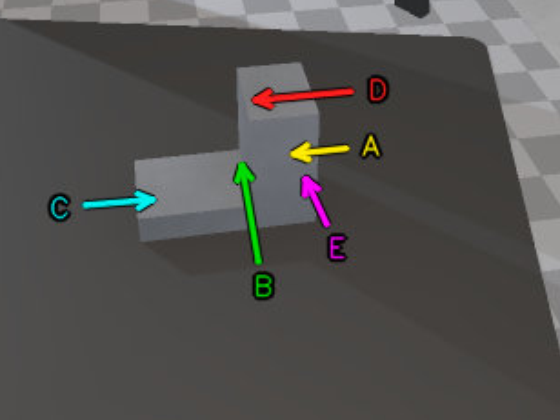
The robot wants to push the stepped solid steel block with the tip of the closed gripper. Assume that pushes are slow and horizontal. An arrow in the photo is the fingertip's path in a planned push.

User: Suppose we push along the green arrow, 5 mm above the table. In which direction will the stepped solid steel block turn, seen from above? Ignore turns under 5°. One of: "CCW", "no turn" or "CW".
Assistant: CW
